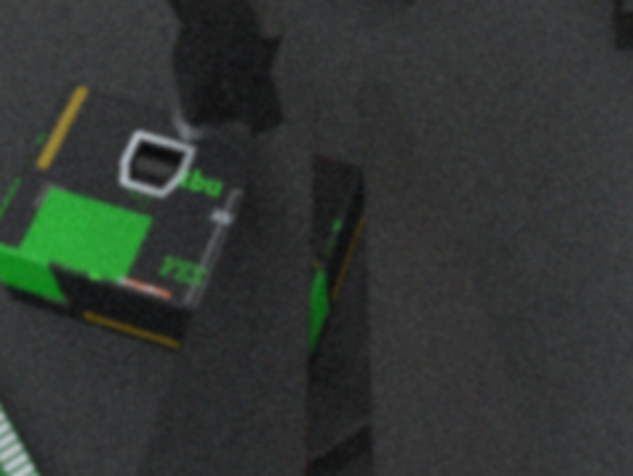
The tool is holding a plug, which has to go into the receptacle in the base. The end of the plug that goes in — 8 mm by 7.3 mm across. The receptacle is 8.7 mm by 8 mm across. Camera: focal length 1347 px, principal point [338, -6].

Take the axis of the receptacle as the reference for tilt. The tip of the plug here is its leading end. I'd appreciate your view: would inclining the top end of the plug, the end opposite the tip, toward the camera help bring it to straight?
No

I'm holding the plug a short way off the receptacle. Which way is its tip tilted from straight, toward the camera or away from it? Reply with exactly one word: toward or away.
away

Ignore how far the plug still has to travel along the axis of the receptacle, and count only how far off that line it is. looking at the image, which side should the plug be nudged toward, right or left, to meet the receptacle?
left

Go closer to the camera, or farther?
Closer.

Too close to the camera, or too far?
Too far.

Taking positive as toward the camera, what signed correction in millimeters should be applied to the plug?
+5 mm

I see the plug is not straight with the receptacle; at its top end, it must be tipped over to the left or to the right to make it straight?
It must be tipped to the left.

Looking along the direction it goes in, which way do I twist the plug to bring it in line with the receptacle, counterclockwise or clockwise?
Twist it 33° clockwise.
